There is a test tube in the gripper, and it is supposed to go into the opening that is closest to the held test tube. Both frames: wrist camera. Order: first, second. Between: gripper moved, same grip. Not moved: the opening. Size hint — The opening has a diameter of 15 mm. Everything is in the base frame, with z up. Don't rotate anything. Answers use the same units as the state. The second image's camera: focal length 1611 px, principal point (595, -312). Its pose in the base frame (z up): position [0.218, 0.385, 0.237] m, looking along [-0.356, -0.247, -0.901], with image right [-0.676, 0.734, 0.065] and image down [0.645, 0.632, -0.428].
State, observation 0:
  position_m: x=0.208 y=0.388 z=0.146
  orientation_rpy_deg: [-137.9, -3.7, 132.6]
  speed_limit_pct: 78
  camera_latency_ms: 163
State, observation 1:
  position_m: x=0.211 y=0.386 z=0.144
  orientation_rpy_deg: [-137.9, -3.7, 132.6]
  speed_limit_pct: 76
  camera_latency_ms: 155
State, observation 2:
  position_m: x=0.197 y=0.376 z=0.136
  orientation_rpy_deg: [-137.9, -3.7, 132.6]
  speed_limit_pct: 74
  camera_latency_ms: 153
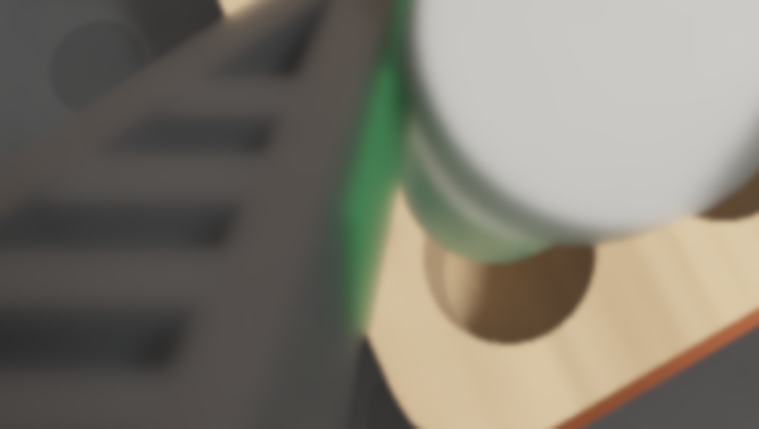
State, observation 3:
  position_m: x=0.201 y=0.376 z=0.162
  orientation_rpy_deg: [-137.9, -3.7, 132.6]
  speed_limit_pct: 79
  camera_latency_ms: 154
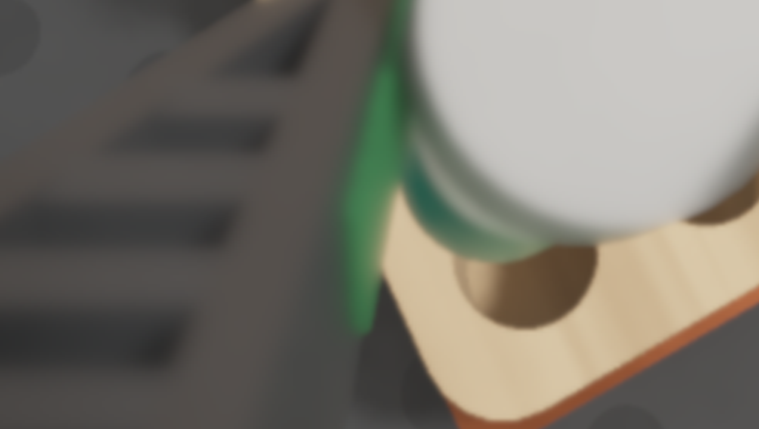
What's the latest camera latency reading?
154 ms
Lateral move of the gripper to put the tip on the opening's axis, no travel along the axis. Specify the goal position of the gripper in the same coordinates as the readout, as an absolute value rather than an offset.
x=0.202 y=0.377 z=0.162
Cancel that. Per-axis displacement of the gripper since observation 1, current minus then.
x=-0.010 y=-0.010 z=0.018
